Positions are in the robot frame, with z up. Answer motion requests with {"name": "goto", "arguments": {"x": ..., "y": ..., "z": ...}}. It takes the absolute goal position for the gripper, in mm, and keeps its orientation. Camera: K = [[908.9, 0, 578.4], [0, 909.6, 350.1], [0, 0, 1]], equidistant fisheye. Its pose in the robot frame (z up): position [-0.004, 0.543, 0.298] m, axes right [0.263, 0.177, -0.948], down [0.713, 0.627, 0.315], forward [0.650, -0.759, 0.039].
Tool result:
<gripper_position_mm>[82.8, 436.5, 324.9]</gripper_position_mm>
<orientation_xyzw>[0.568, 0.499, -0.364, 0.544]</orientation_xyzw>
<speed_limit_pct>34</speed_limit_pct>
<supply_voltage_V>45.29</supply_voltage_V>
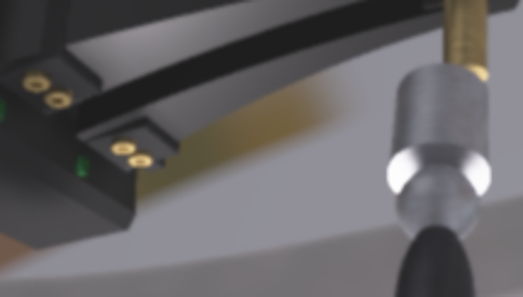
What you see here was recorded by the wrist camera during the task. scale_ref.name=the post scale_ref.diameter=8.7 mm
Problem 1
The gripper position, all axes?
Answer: [82.8, 436.5, 324.9]
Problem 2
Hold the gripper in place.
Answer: {"name": "goto", "arguments": {"x": 82.8, "y": 436.5, "z": 324.9}}
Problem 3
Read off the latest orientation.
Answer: [0.568, 0.499, -0.364, 0.544]
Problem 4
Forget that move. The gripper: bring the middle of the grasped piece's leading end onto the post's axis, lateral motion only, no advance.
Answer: {"name": "goto", "arguments": {"x": 85.8, "y": 435.3, "z": 321.7}}
